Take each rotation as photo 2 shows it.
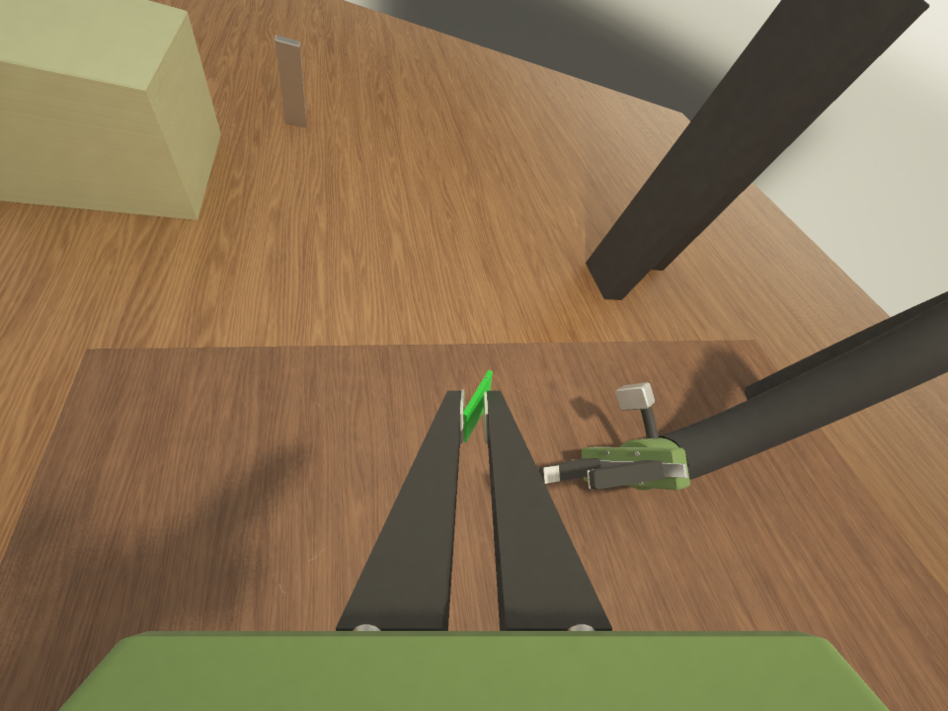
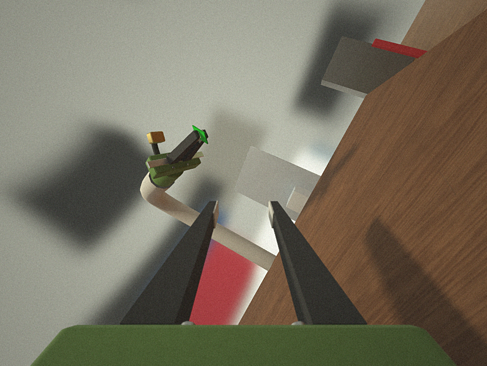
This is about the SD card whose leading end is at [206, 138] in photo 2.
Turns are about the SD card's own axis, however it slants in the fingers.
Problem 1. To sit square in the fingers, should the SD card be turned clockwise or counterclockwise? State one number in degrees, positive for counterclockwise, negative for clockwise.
-28
